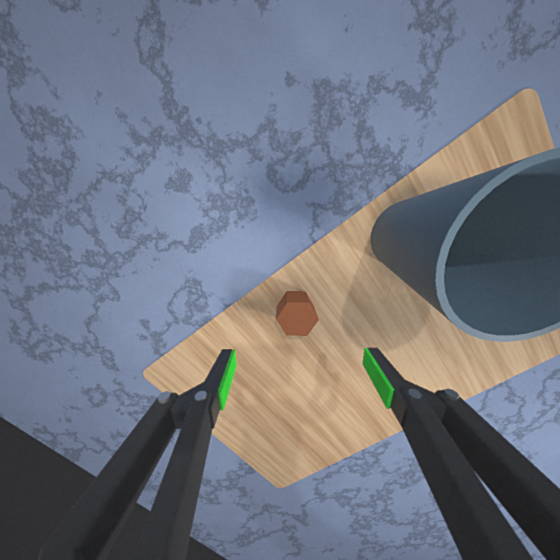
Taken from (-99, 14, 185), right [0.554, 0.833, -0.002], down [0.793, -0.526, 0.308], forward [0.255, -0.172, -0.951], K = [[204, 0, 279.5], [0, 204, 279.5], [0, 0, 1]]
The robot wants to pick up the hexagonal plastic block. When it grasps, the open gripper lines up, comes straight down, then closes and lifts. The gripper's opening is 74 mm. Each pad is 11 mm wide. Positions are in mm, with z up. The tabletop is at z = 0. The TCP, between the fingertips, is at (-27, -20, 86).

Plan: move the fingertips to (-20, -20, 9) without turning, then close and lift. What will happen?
It's held firmly, and lifts cleanly.

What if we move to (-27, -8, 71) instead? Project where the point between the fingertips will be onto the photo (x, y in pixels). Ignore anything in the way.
(312, 332)

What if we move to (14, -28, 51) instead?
(313, 366)

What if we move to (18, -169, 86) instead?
(165, 486)

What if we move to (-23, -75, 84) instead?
(229, 397)

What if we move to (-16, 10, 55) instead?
(339, 319)

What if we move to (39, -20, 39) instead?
(333, 372)

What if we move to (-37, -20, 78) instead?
(289, 335)

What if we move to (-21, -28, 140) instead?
(302, 481)
